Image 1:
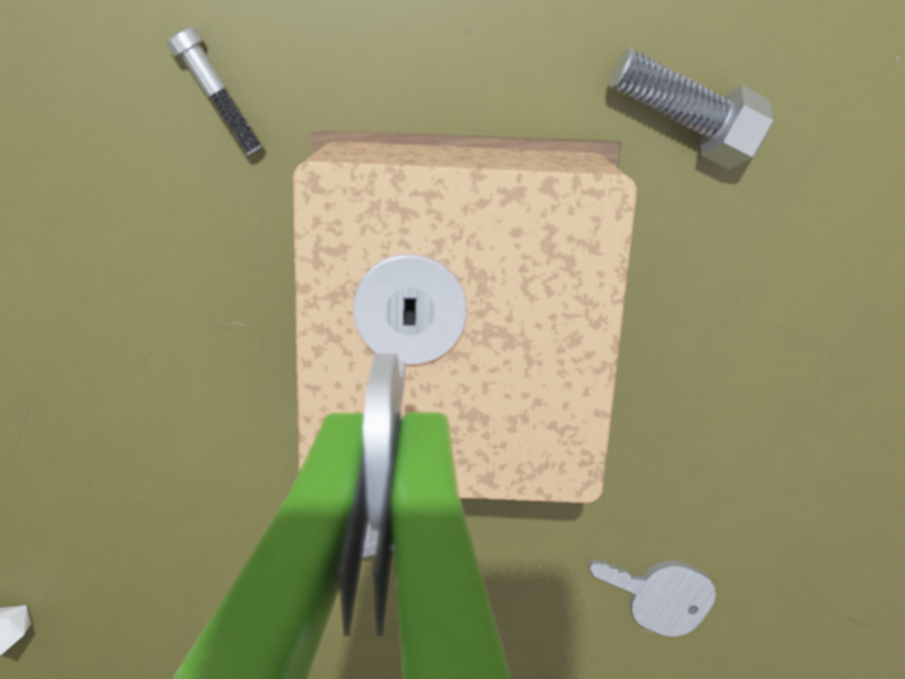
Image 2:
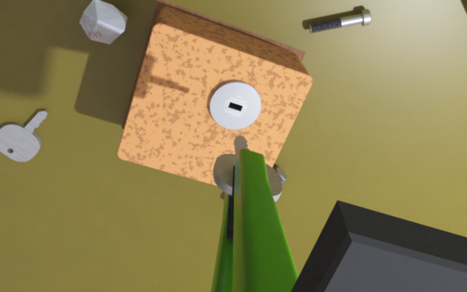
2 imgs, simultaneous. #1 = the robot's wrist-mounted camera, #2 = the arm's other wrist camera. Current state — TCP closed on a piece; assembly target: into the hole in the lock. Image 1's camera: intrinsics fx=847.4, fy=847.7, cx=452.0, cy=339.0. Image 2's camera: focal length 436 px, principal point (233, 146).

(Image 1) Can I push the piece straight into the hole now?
Not yet. Twist the piece 3 degrees clockwise, as seen from its back end. Then push it straight in.
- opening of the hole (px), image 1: (409, 311)
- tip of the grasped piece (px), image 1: (399, 366)
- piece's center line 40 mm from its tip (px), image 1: (382, 455)
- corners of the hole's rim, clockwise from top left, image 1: (403, 297), (416, 297), (415, 326), (402, 325)
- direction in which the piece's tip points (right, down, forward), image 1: [0.01, -0.33, 0.94]
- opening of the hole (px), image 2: (235, 106)
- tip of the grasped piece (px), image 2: (240, 138)
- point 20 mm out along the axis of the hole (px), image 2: (238, 122)
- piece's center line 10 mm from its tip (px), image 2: (242, 148)
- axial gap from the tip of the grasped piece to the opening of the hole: 37.4 mm
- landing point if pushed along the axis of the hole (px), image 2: (235, 106)
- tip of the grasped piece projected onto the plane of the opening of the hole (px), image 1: (409, 311)
